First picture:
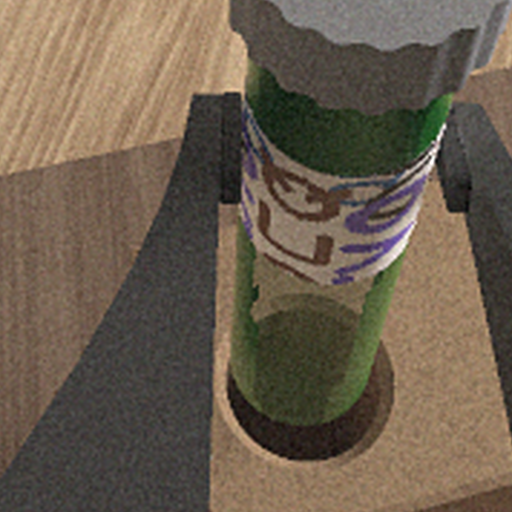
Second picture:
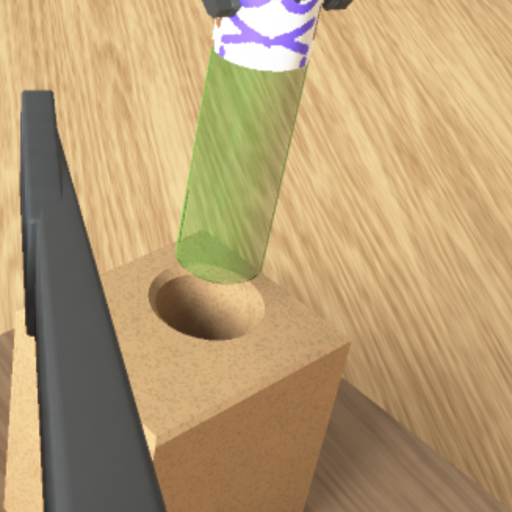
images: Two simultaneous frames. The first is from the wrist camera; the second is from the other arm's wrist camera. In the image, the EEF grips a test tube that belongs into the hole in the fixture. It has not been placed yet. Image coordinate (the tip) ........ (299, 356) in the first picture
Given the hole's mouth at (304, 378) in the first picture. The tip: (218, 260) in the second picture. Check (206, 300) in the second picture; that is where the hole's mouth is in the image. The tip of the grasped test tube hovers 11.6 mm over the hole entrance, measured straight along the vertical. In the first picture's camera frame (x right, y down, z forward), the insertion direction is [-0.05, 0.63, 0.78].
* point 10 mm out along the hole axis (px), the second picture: (211, 270)

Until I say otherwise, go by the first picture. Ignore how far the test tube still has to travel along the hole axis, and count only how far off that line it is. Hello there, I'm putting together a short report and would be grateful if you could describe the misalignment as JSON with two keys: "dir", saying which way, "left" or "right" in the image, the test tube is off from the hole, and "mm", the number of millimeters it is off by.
{"dir": "left", "mm": 1.6}

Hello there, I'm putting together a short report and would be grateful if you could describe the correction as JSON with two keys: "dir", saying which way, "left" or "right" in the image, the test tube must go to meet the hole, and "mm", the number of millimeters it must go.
{"dir": "right", "mm": 1.6}
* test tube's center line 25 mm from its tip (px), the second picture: (235, 174)
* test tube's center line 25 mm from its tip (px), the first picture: (310, 297)
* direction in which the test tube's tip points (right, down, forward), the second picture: [-0.06, 0.86, 0.51]
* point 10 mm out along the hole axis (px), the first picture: (311, 354)

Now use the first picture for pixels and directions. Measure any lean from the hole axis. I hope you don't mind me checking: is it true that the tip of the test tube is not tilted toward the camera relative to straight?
Yes

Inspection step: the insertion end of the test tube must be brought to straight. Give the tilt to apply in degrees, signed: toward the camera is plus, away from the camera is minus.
4°

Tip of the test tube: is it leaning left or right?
Right.

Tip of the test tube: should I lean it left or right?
Left.
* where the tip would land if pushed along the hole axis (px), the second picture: (211, 296)
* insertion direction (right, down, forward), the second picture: [-0.03, 0.82, 0.57]
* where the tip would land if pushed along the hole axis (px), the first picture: (291, 384)

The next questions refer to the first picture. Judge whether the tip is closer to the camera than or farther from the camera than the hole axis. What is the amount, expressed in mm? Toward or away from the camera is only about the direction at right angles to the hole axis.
1.7 mm closer

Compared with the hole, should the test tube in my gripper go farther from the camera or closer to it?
It should go farther from the camera.
